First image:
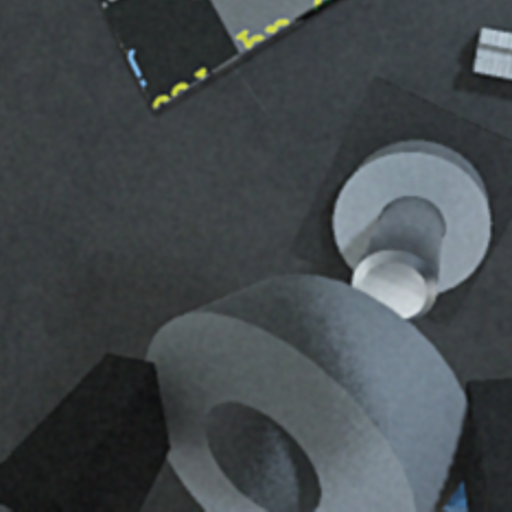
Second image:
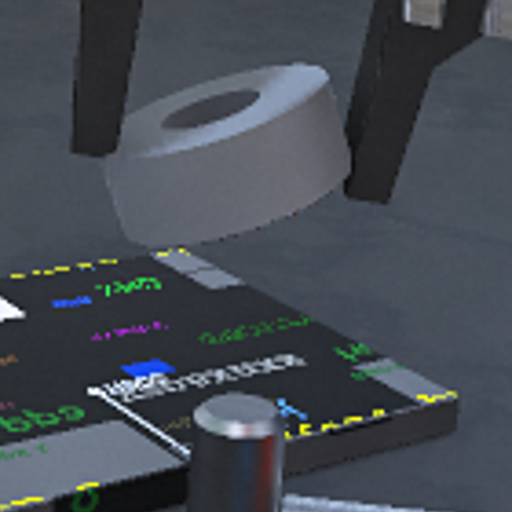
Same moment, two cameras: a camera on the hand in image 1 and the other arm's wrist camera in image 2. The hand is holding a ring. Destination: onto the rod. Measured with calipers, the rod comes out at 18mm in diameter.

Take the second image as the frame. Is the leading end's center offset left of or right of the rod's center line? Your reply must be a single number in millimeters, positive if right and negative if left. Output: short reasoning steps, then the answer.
Leading end at (238, 196), rod at (240, 408)
Gap along the axis ≈ 42.0 mm
Pushed straight on, it lands at (221, 407)
Its miss has a component of 19.0 px left
Scale that way ≈ 5.22 px/mm
Offset = 19.0 / 5.22 = 3.6 mm
=> -3.6

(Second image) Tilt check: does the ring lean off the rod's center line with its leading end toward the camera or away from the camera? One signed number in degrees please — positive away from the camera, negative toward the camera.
1

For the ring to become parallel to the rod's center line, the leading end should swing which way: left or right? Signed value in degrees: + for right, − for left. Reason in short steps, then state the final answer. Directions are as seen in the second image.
Leading end at (238, 196)
10 mm back along its center line: (222, 145)
If it were straight, that would be at (242, 143)
The difference has a component of 20.6 px left
At about 5.57 px/mm, that's 20.6 / 5.57 = 3.7 mm
Its back end leans asin(3.7 / 10) = 22° that way, so its leading end points right
=> -22

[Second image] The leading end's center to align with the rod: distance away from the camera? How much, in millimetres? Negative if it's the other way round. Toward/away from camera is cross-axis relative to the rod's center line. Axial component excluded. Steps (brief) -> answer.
The second image: leading end at (238, 196), rod at (240, 408)
The first image: leading end at (333, 405), rod at (393, 291)
Let g be the gap along the axis, d the offset away from the second image's camera, and s the offset to the right in the second image
s ≈ -3.6 mm
In the second image it looks 38.3 mm out along the axis: 0.91 g + 0.4 d = 38.3
In the first image it looks 19.6 mm out along the axis: 0.45 g - 0.89 d - 0.11 s = 19.6
Solving: g = 42.2 mm, d = -0.2 mm
=> 0.2

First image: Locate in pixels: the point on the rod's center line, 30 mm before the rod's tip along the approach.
(371, 366)

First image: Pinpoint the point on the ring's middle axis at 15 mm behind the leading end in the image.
(268, 455)

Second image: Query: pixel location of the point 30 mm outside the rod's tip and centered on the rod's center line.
(253, 260)

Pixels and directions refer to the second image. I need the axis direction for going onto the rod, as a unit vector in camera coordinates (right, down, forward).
[-0.09, 0.91, 0.40]

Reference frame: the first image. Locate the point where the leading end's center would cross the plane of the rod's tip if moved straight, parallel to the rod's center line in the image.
(376, 290)

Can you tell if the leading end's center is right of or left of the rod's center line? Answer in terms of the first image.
Left
